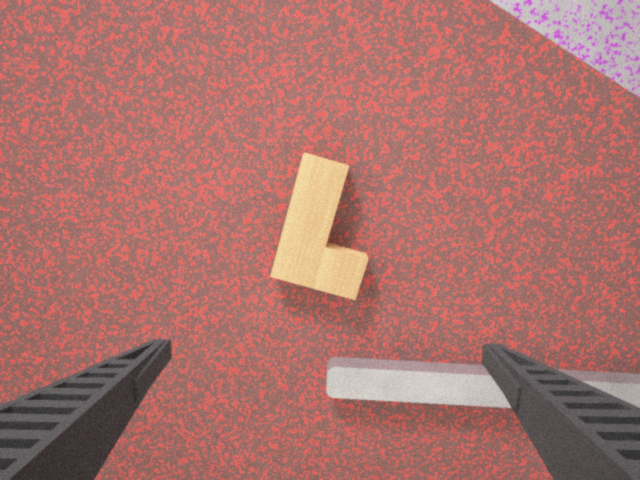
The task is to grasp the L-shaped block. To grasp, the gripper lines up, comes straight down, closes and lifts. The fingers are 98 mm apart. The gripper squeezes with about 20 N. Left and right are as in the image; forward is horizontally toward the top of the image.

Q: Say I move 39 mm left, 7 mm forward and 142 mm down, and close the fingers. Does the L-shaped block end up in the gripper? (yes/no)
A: yes

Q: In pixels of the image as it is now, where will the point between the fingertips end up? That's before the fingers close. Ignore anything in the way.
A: (266, 234)

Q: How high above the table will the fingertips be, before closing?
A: 5 mm

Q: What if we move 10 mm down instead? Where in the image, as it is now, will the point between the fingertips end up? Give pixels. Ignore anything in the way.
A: (325, 336)

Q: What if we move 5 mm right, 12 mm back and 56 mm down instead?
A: (337, 315)

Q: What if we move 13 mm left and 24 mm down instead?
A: (291, 318)

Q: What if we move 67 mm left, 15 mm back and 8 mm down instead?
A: (131, 378)
